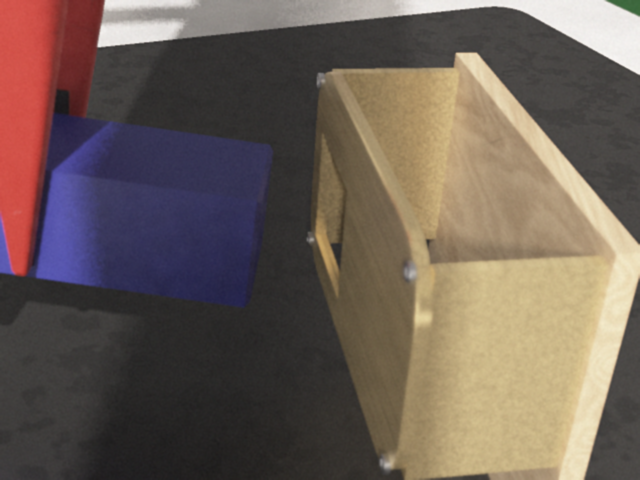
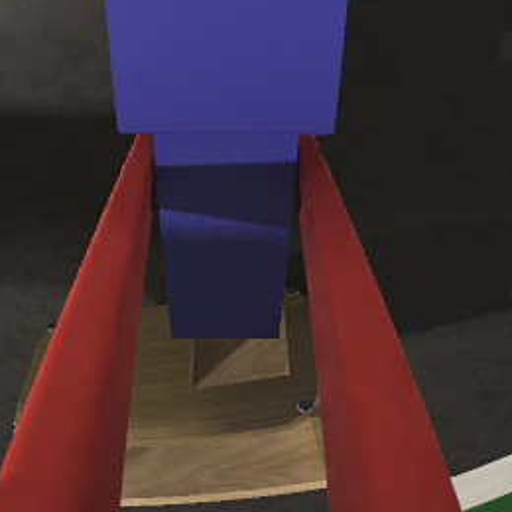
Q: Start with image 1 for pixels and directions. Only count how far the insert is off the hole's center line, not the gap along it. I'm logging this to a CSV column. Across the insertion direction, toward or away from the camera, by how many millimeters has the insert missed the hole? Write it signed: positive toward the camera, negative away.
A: -1.3
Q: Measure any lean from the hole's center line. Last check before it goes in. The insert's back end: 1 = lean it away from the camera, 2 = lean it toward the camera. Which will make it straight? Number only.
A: 2
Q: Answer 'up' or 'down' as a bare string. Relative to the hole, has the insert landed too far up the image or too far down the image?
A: down
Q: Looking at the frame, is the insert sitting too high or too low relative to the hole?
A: Too low
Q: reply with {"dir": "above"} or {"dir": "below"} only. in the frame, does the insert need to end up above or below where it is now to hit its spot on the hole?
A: {"dir": "above"}
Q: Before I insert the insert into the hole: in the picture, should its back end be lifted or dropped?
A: Dropped
